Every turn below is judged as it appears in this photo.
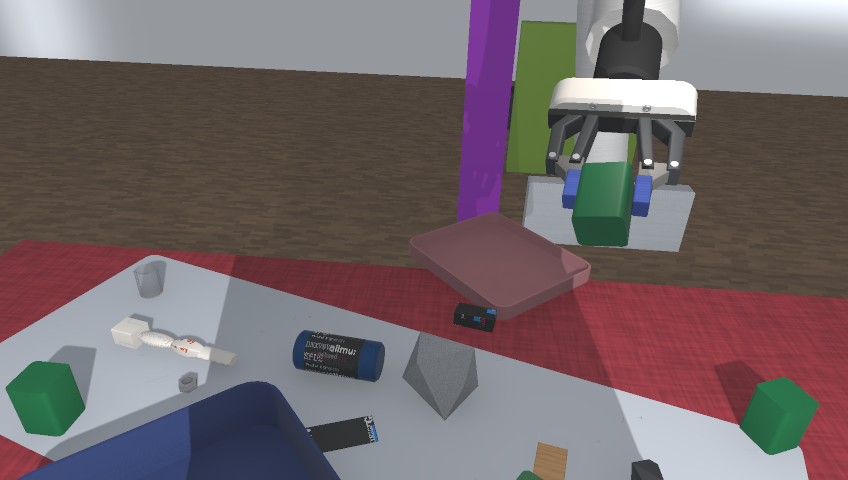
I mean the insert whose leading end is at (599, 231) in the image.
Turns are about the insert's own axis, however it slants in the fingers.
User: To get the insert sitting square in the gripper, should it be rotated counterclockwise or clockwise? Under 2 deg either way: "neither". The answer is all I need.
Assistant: Clockwise
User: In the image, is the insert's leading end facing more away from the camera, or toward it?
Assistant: Toward
